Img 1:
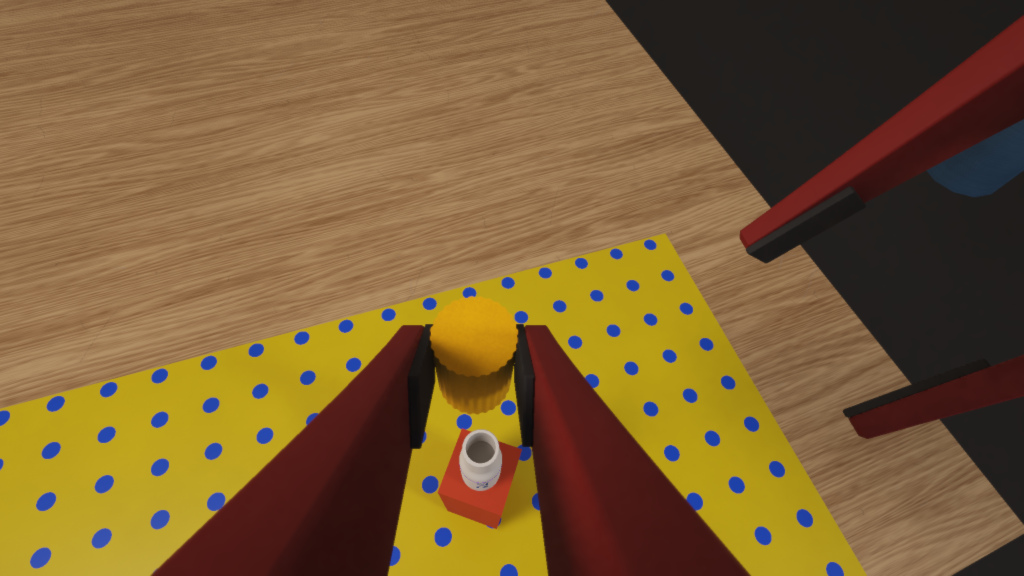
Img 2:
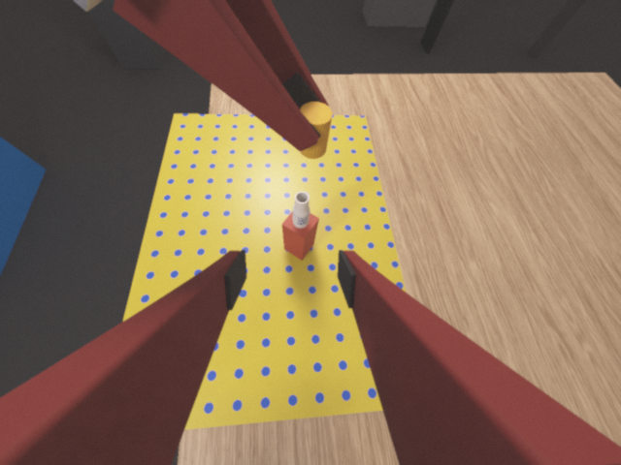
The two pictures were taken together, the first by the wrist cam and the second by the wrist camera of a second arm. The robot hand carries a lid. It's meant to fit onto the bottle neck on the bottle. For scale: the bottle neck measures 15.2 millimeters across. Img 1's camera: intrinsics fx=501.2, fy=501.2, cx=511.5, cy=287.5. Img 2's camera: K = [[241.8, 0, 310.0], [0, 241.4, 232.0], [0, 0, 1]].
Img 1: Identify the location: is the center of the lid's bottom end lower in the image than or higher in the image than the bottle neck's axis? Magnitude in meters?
0.006 m higher

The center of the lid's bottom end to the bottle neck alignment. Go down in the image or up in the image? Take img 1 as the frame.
Down

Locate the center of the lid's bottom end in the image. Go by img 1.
[474, 378]

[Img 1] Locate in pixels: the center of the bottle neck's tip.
[480, 447]

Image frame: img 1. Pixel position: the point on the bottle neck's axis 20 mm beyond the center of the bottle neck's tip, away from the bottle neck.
[480, 436]

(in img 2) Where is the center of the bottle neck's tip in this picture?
[302, 197]

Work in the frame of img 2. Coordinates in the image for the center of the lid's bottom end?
[312, 148]

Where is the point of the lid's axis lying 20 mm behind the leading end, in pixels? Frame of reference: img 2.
[314, 127]

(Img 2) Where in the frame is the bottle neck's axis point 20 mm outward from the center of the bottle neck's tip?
[302, 185]

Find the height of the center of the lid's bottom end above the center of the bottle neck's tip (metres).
0.068

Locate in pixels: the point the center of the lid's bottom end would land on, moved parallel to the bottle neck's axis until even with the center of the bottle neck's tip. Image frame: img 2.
[307, 197]

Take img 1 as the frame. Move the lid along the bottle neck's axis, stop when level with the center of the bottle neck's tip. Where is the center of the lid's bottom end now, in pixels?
[476, 433]
